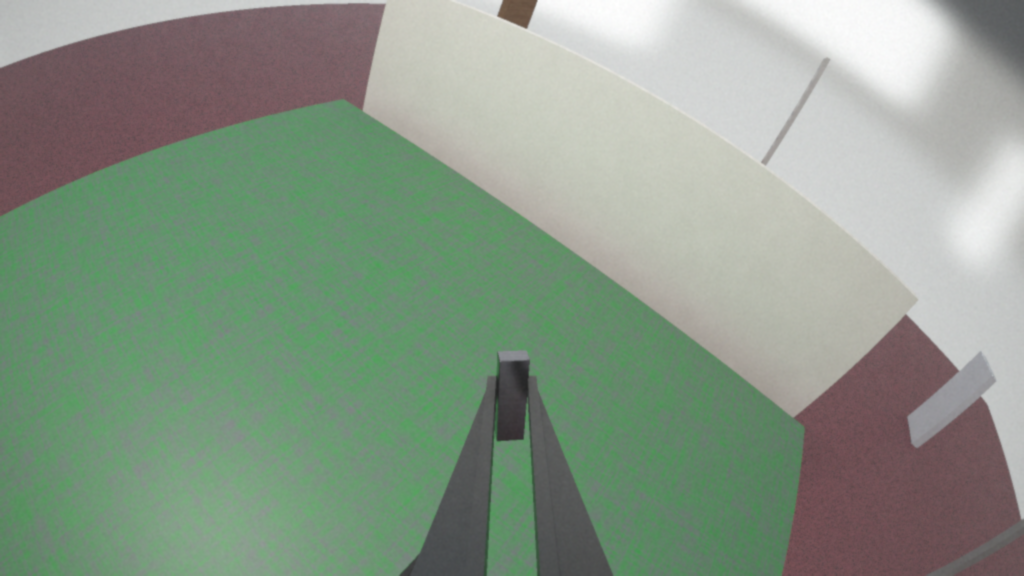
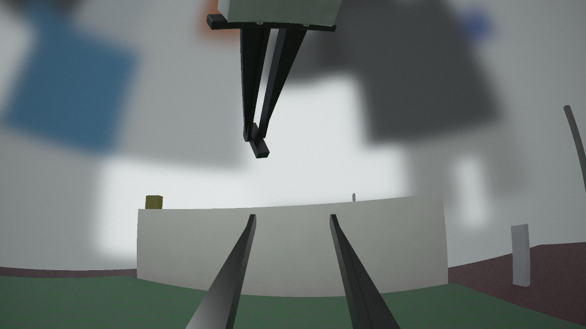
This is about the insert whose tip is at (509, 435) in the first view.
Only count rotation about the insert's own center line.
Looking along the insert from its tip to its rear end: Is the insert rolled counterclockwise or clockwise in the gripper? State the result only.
Clockwise

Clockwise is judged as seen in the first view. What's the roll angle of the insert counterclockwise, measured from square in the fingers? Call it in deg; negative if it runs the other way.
+9

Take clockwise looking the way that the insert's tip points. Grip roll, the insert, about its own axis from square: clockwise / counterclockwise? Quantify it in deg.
Counterclockwise, 9°
